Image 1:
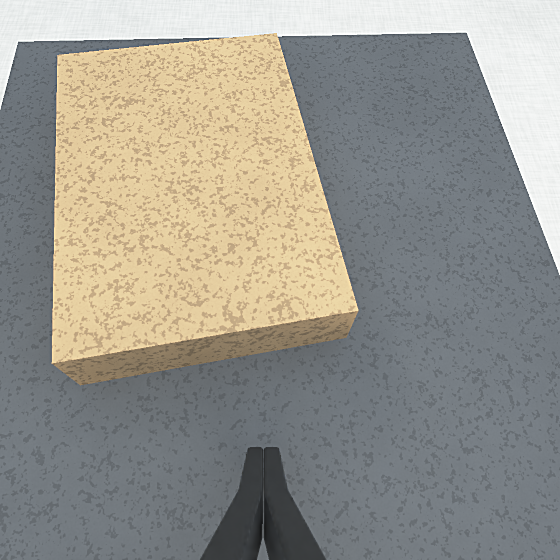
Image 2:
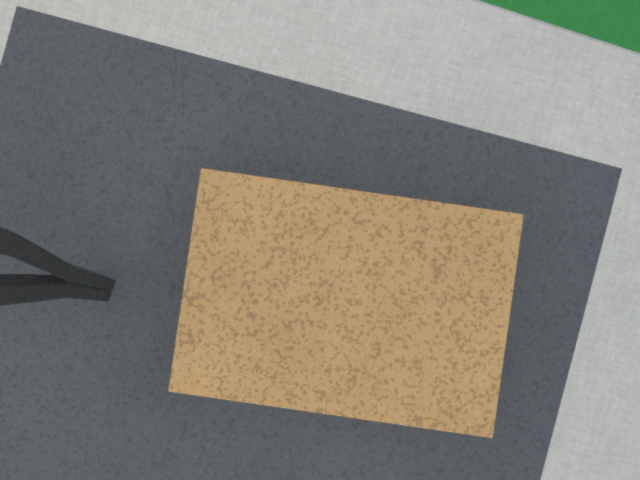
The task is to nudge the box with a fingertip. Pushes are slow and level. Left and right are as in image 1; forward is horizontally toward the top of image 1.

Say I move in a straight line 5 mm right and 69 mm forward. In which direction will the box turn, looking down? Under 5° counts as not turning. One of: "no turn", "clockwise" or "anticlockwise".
anticlockwise

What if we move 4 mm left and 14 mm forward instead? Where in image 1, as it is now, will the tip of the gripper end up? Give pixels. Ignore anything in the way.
[253, 429]

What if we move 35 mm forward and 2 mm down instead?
[264, 376]
